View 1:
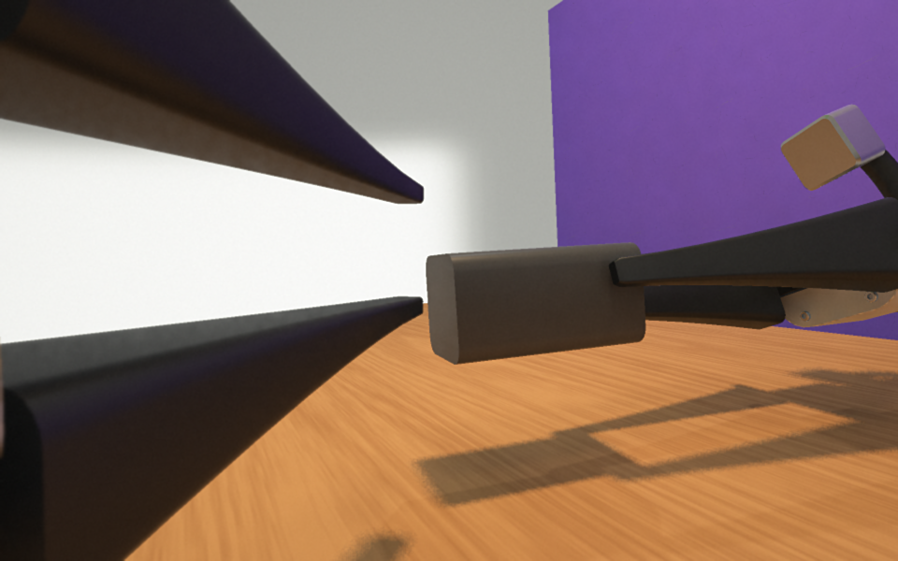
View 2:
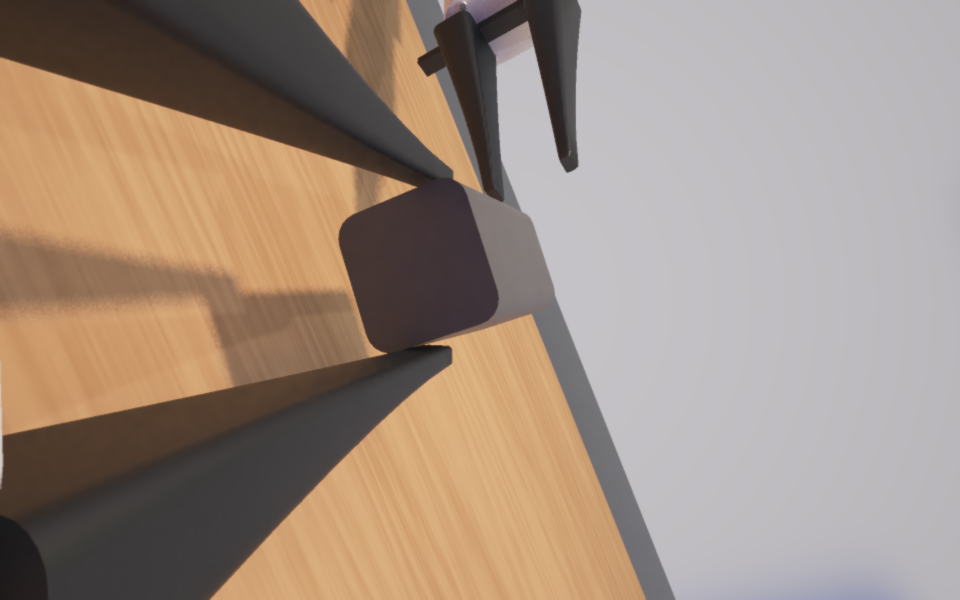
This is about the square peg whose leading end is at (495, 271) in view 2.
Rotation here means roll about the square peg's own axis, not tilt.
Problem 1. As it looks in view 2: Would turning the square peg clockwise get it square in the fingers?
Yes

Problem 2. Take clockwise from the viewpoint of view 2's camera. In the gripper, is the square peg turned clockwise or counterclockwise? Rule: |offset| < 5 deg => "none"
Counterclockwise

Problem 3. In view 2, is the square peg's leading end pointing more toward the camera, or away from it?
Away

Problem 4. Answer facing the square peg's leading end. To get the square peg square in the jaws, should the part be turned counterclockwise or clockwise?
Counterclockwise

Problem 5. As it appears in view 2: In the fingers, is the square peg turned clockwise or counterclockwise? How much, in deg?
19 deg counterclockwise
